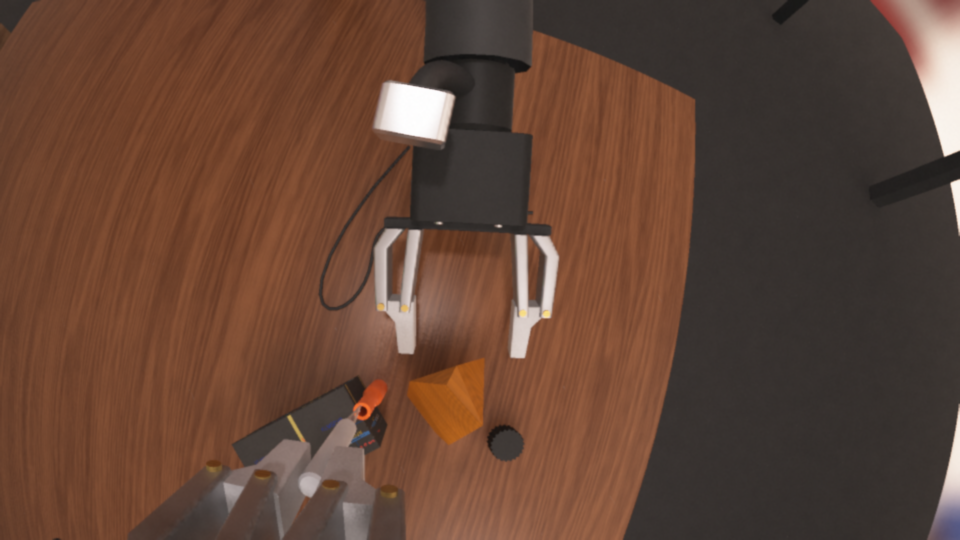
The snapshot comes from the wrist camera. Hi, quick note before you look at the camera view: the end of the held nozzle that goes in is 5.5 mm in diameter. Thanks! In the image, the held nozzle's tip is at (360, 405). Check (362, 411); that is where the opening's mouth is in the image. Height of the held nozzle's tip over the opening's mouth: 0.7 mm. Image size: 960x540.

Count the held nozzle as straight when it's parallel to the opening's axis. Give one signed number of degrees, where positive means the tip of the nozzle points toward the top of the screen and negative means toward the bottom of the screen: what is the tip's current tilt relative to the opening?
3.5

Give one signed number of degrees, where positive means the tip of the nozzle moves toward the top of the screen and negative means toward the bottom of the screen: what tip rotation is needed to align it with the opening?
-3.5

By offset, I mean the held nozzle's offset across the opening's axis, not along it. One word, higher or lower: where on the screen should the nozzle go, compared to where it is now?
lower

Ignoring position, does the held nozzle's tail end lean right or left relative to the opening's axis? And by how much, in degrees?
Left, 0.4°

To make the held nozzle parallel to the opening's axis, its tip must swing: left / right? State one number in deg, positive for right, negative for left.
-0.4
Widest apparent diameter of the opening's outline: 11 px
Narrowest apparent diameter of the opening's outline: 10 px
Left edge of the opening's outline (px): (356, 411)
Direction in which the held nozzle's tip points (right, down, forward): [-0.15, 0.10, 0.98]
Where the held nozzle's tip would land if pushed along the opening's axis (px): (360, 405)
